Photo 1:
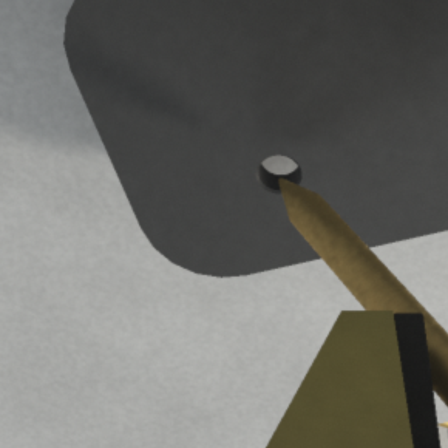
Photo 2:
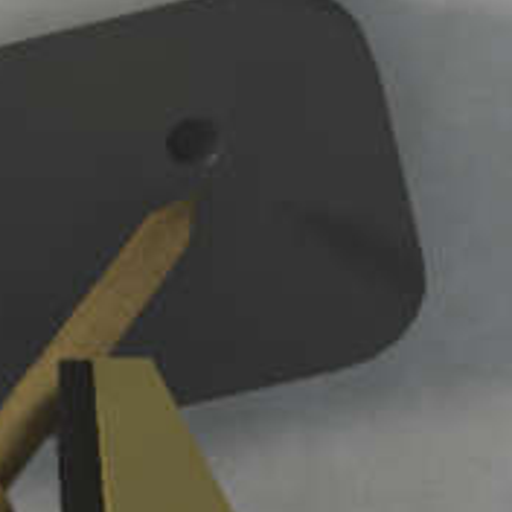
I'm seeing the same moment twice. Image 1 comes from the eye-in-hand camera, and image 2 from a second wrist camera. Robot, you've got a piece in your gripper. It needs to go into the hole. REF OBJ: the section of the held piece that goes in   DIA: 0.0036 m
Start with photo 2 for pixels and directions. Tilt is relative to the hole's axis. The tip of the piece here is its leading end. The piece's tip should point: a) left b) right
a
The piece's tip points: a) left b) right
b
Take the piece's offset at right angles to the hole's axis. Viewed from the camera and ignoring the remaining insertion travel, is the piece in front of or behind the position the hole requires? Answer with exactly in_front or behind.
behind
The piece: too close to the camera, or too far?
Too far
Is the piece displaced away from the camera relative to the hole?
Yes
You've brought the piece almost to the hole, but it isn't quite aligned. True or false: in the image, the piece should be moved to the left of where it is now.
False
